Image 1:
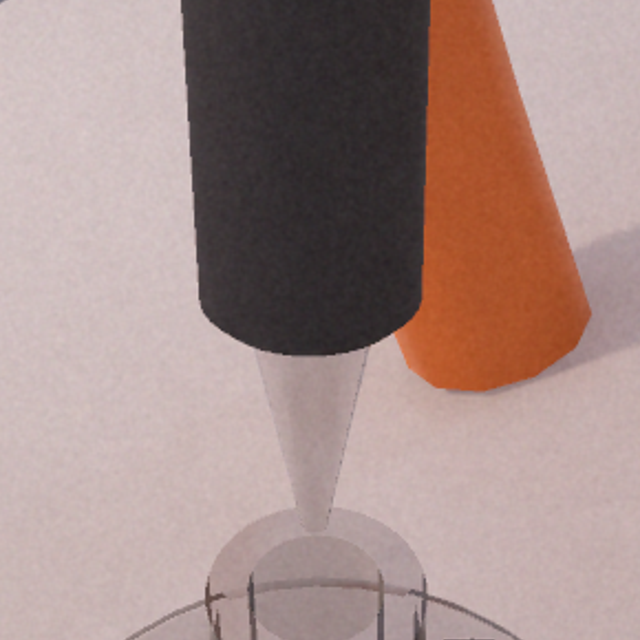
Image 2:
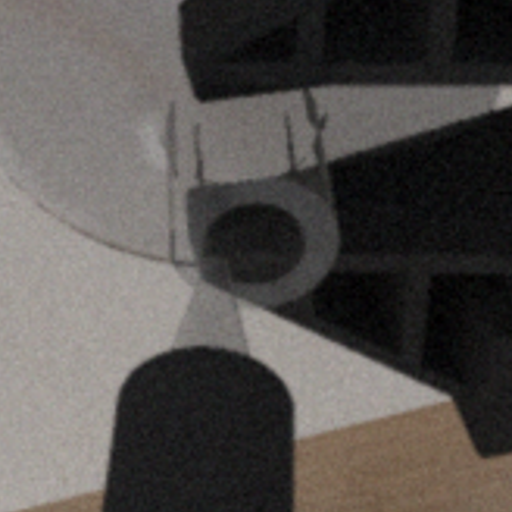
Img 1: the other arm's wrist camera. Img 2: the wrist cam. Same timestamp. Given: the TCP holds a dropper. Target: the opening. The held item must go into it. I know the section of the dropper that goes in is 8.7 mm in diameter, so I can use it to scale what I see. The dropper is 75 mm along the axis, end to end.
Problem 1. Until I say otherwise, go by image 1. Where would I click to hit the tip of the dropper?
(314, 524)

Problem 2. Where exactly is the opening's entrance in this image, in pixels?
(316, 587)

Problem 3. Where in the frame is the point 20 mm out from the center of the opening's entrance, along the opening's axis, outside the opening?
(310, 347)

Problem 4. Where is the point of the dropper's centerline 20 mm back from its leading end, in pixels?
(310, 267)

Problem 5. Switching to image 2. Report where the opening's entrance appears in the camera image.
(254, 245)

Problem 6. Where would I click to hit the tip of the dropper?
(216, 263)

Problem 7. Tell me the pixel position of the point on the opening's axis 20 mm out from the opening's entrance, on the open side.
(271, 406)

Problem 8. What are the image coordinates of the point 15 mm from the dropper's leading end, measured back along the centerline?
(207, 383)

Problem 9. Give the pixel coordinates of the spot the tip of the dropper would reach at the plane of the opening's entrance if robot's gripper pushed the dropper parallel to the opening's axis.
(215, 246)

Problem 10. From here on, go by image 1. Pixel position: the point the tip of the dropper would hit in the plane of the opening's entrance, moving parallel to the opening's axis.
(315, 548)

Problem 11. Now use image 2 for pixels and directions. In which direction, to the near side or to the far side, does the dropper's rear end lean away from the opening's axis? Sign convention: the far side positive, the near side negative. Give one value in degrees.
-1

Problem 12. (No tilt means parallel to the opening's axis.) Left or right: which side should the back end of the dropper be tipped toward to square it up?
Right

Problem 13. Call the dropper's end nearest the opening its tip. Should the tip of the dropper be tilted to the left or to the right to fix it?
The tip should be tilted to the left.
